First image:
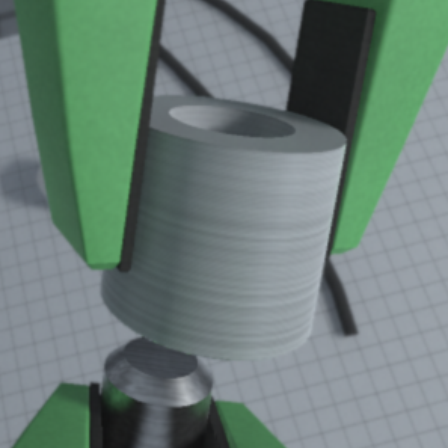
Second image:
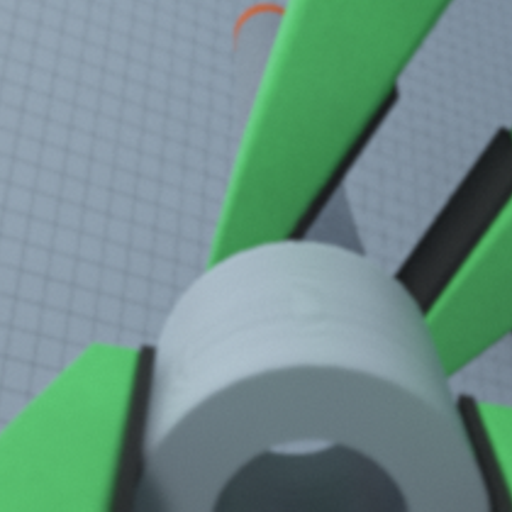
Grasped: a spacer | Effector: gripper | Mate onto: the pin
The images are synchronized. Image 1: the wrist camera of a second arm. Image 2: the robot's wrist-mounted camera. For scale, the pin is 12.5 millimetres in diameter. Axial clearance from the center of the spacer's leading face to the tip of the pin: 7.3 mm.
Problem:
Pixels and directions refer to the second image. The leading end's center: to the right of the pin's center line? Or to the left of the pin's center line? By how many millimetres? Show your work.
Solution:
Leading end at (295, 377), pin at (325, 363)
Gap along the axis ≈ 7.3 mm
Pushed straight on, it lands at (291, 337)
Its miss has a component of 29.8 px left
Scale that way ≈ 11.37 px/mm
Offset = 29.8 / 11.37 = 2.6 mm
Answer: 2.6 mm left
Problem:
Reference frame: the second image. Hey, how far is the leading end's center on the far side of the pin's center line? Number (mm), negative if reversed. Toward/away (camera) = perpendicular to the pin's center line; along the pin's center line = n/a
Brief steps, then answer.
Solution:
The second image: leading end at (295, 377), pin at (325, 363)
The first image: leading end at (203, 303), pin at (160, 356)
Let g be the gap along the axis, d the offset away from the second image's camera, and s the offset to the right in the second image
s ≈ -2.6 mm
In the second image it looks 0.6 mm out along the axis: 0.44 g + 0.9 d + 0.02 s = 0.6
In the first image it looks 6.3 mm out along the axis: 0.86 g + 0.34 d - 0.39 s = 6.3
Solving: g = 7.3 mm, d = -2.8 mm
Answer: -2.8
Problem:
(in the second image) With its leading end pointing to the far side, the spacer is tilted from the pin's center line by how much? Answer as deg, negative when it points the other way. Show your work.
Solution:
If it were straight, the spacer would be seen about 27° from end-on
It's seen about 27° from end-on
Its back end leans 27 - 27 = 0°
Answer: 0
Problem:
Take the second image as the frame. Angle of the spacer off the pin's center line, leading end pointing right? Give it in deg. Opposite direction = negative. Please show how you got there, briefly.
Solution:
Leading end at (295, 377)
10 mm back along its center line: (301, 443)
If it were straight, that would be at (303, 442)
The difference has a component of 2.1 px left
At about 13.65 px/mm, that's 2.1 / 13.65 = 0.2 mm
Its back end leans asin(0.2 / 10) = 1° that way, so its leading end points right
Answer: +1
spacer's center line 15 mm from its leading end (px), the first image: (223, 174)
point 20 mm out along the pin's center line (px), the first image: (183, 190)
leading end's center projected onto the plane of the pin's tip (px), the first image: (194, 362)
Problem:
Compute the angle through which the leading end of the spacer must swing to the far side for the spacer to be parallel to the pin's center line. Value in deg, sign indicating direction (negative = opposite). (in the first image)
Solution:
+1
